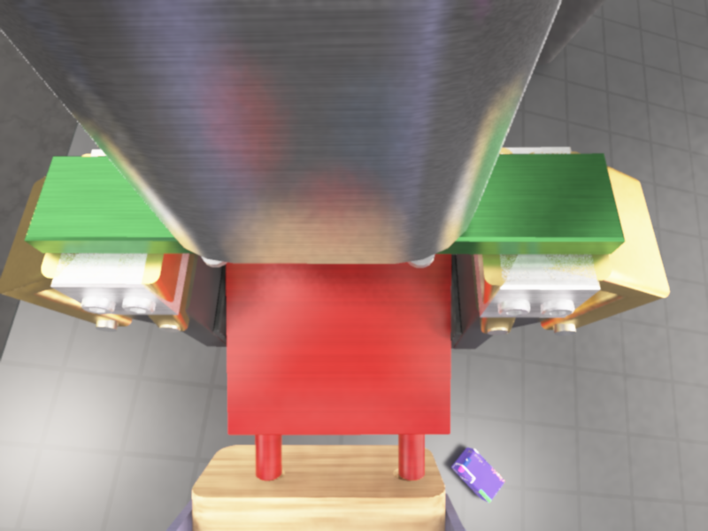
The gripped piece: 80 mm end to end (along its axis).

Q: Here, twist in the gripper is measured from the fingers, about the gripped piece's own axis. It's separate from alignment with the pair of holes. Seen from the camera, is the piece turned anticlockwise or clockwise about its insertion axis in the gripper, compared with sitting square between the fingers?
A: Anticlockwise
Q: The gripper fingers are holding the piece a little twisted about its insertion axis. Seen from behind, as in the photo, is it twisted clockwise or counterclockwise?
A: Counterclockwise
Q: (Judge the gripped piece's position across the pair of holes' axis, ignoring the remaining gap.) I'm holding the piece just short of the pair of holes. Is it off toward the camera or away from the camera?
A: It's off toward the camera.
